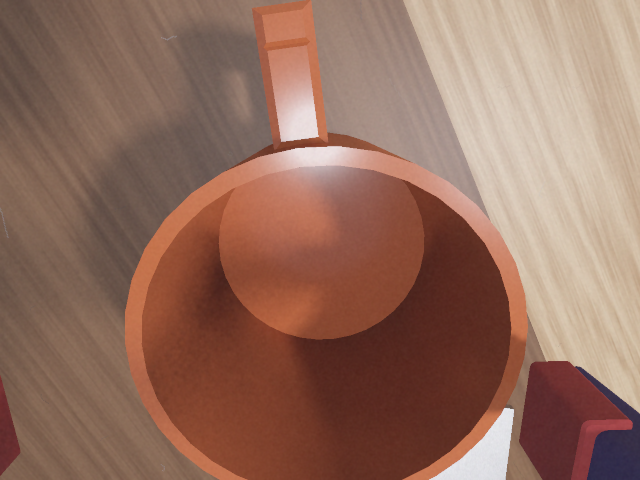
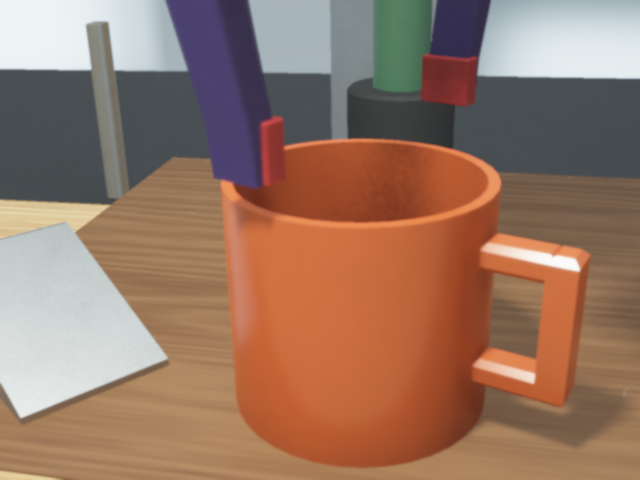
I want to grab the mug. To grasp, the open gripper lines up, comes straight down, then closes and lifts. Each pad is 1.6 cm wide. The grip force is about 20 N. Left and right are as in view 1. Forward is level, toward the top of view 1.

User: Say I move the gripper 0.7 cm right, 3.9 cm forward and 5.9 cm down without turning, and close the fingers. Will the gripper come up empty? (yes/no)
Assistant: no

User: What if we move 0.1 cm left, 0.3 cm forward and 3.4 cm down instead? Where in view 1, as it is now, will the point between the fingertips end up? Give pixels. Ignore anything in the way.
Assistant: (279, 316)

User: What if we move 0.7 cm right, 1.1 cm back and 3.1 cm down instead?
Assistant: (308, 366)

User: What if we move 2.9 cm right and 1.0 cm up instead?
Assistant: (430, 447)

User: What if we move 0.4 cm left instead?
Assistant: (246, 407)

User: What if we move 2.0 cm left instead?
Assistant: (165, 409)
